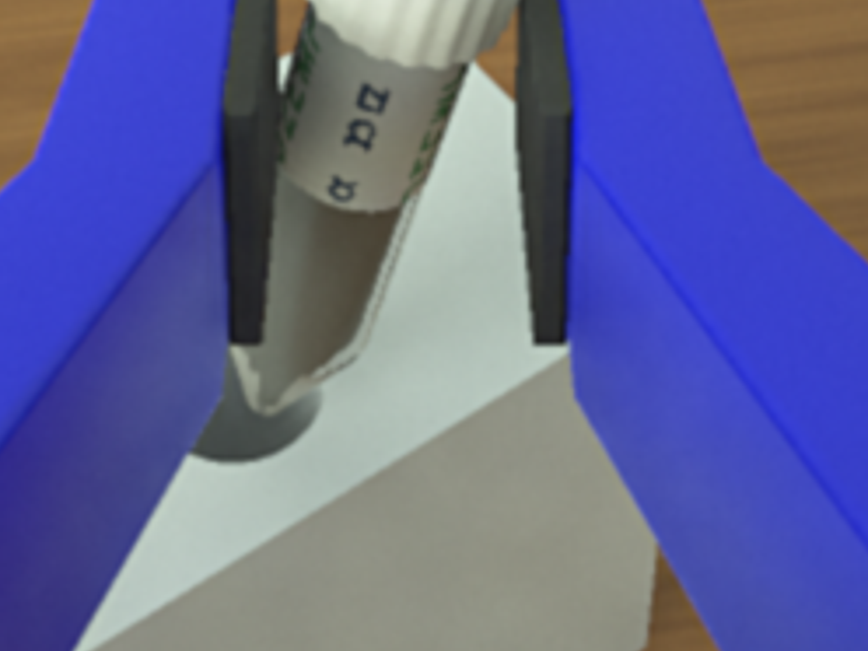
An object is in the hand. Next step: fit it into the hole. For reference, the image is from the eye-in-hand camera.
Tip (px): (265, 398)
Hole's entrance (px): (236, 384)
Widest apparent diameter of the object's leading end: 38 px
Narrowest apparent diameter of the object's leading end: 32 px
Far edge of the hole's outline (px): (233, 309)
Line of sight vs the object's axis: 38.1 deg
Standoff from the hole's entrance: 3.0 mm
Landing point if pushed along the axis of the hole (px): (266, 421)
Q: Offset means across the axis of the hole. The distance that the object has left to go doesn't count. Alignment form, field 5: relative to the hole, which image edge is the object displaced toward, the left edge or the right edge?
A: Right edge
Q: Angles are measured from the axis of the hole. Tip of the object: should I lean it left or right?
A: Right.
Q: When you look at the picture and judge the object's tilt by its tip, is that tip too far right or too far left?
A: The tip is too far left.
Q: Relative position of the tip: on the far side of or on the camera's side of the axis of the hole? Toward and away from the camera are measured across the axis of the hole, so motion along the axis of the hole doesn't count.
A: Camera's side
